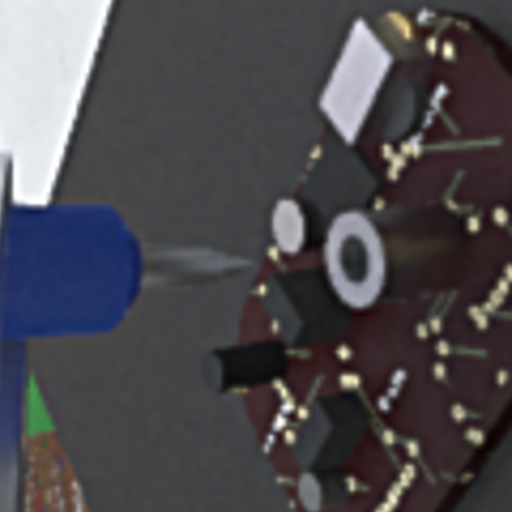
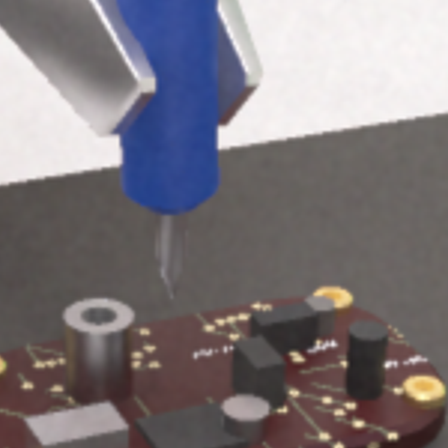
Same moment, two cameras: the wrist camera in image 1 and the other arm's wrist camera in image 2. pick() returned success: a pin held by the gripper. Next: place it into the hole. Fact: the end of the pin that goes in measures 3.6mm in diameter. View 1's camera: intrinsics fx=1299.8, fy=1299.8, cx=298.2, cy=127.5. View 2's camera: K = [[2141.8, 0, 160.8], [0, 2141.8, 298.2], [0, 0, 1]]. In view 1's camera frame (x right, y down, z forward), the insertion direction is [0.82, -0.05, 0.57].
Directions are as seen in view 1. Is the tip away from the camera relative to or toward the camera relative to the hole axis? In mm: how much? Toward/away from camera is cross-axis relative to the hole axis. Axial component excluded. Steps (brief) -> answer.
View 1: tip at (252, 264), hole at (354, 259)
View 2: tip at (172, 295), hole at (98, 315)
Let g be the gap along the axis, d the offset away from view 1's camera, and s the offset downward in view 1
s ≈ -0.8 mm
In view 1 it looks 9.1 mm out along the axis: 0.81 g + 0.59 d = 9.1
In view 2 it looks 8.3 mm across the axis (right is positive): 0.95 d + 0.31 s = 8.3
Solving: g = 4.7 mm, d = 9.0 mm
Answer: away, 9.0 mm
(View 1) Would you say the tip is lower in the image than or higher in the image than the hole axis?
higher
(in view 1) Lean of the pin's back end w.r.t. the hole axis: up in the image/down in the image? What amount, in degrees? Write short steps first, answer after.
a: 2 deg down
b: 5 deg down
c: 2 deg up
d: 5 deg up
Tip at (252, 264)
20 mm back along its center line: (42, 270)
If it were straight, that would be at (42, 292)
The difference has a component of 21.8 px up in the image
At about 12.48 px/mm, that's 21.8 / 12.48 = 1.7 mm
Its back end leans asin(1.7 / 20) = 5° that way, so its tip points down in the image
Answer: d
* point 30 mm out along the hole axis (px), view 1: (23, 305)
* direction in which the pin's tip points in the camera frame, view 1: [0.82, 0.04, 0.57]
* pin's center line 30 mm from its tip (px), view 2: (167, 57)
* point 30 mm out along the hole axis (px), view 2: (100, 74)
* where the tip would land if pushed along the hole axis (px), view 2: (171, 331)
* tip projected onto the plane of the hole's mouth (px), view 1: (295, 258)
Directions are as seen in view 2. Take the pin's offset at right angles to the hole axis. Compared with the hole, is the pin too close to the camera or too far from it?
Too close
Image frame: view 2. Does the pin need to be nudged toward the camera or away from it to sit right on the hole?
Away from it
